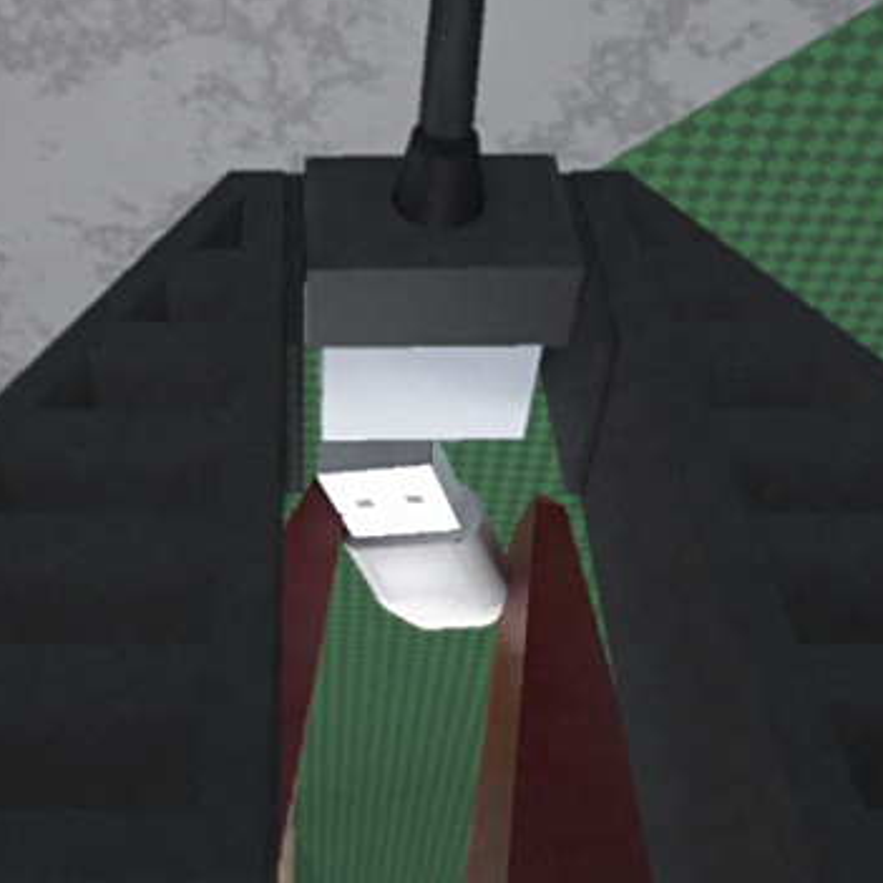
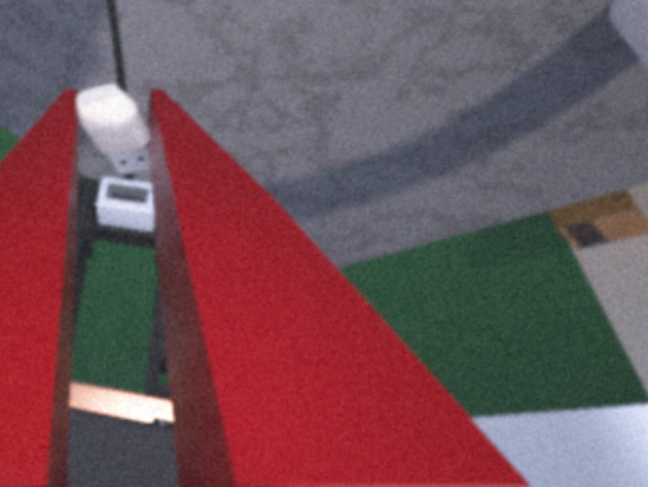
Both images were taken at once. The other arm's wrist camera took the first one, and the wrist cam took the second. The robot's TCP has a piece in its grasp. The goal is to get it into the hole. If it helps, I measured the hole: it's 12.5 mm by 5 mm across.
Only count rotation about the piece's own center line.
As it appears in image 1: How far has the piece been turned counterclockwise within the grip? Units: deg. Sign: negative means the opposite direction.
3.8
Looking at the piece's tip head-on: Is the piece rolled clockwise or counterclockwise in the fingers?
counterclockwise
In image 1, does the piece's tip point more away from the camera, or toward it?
toward
